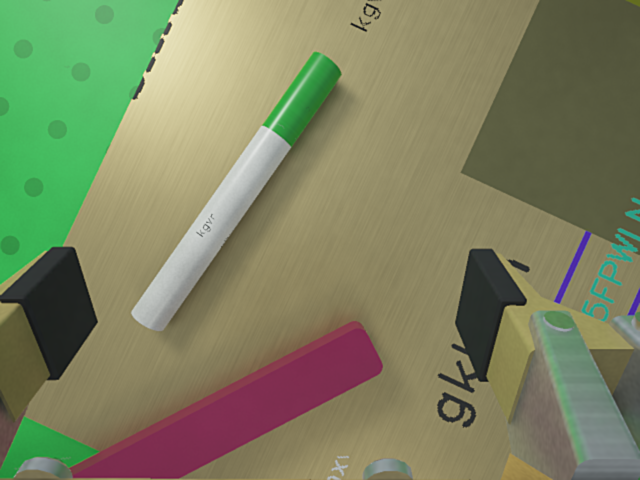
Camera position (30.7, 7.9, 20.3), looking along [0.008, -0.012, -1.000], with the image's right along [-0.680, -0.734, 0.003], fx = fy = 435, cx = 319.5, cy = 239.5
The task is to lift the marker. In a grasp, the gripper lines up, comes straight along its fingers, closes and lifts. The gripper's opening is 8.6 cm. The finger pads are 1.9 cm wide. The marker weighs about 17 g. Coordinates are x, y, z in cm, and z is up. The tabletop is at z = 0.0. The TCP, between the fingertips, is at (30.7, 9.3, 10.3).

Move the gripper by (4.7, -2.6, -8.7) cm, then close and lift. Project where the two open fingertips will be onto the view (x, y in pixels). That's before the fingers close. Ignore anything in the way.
(164, 145) and (364, 147)

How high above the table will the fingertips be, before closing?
1.6 cm

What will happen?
It slips out of the fingers as they lift.

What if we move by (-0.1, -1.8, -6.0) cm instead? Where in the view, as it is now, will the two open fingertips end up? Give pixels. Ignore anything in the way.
(212, 240) and (445, 241)

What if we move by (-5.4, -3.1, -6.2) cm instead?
(335, 322) and (565, 323)
